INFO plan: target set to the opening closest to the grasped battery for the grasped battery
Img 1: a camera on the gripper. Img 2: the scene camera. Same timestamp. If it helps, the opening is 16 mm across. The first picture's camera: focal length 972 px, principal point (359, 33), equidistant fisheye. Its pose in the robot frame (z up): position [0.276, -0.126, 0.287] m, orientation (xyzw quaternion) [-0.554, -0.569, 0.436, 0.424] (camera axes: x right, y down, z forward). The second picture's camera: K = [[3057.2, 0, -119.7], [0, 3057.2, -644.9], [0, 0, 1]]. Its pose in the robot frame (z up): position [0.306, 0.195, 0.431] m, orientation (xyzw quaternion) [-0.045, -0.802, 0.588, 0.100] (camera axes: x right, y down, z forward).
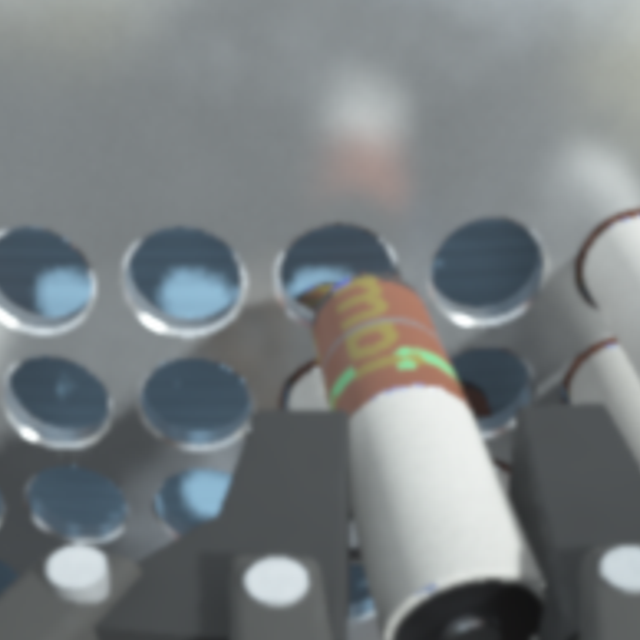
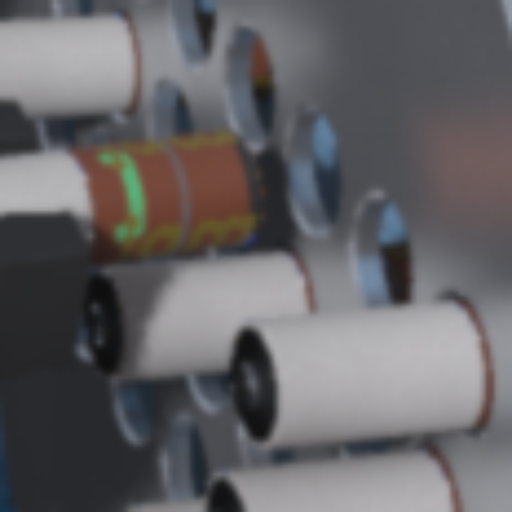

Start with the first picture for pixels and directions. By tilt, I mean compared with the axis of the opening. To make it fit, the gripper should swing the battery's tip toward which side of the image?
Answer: Right
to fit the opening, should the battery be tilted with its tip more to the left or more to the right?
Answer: right
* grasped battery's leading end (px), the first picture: (368, 321)
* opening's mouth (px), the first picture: (336, 279)
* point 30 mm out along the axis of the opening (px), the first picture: (351, 415)
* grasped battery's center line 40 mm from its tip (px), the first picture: (442, 550)
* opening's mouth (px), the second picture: (311, 170)
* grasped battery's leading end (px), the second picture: (237, 186)
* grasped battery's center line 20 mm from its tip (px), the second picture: (96, 205)
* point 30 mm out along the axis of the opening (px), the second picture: (96, 186)
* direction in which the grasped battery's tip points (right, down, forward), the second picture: [0.93, -0.01, 0.38]
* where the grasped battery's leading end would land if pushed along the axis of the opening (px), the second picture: (323, 180)
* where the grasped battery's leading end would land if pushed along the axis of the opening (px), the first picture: (361, 274)
